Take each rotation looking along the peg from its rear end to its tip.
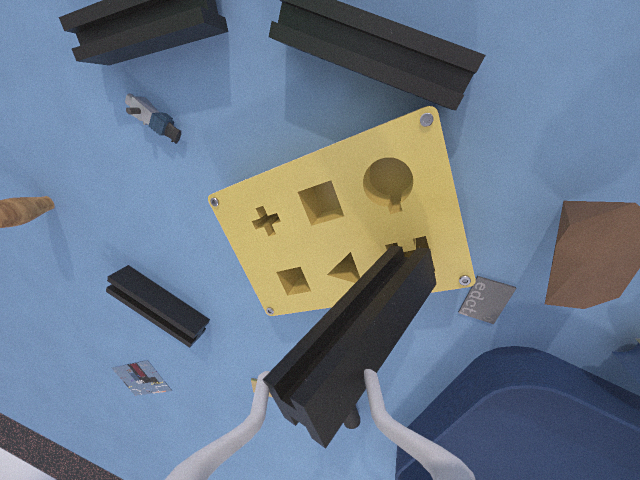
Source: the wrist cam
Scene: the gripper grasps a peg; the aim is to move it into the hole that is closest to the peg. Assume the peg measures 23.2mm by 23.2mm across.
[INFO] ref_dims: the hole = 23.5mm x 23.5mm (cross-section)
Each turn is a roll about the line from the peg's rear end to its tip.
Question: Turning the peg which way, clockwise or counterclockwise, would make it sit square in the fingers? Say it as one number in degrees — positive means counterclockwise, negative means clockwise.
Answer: -23
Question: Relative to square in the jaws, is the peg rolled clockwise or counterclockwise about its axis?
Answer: Counterclockwise
